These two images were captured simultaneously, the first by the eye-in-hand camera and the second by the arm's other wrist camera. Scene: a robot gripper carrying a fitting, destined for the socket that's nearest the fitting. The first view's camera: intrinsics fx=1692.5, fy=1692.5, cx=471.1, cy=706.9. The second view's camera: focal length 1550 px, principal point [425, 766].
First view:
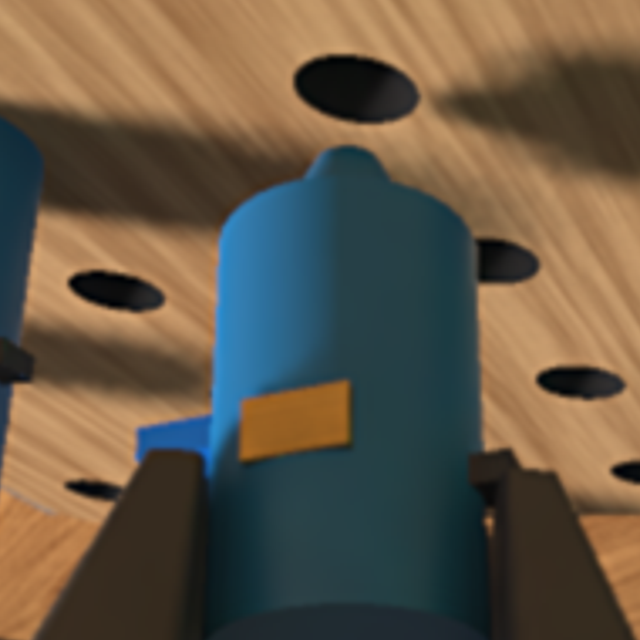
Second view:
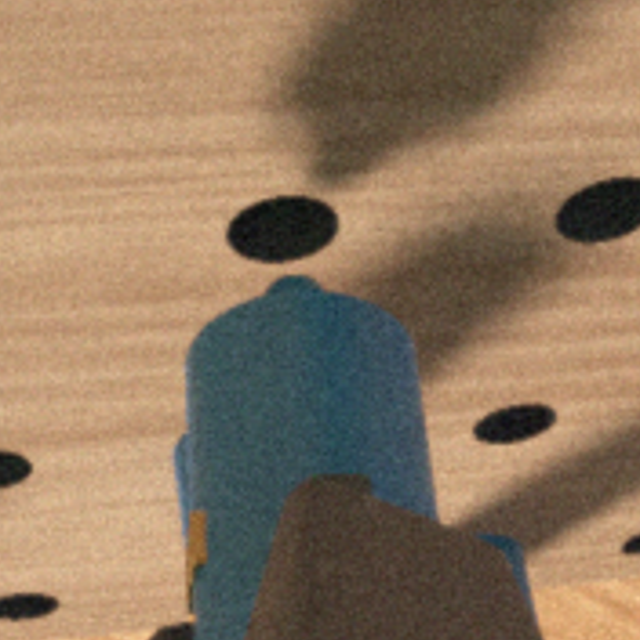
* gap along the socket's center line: 5.4 mm
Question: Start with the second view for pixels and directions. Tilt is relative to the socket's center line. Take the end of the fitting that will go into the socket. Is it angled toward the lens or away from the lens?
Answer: Away from the lens
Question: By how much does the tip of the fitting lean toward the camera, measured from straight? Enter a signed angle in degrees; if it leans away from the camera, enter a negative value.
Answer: -10°
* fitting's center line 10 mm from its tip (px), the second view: [304, 405]
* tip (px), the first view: [348, 165]
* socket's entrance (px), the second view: [283, 230]
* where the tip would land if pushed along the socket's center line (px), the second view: [283, 230]
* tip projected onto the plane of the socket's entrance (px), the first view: [357, 90]
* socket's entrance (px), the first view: [356, 90]
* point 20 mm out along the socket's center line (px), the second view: [325, 475]
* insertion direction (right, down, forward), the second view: [-0.17, -0.96, 0.24]
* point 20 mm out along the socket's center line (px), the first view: [323, 374]
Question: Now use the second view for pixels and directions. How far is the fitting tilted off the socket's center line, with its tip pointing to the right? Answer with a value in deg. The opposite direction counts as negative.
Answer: 4
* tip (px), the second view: [294, 294]
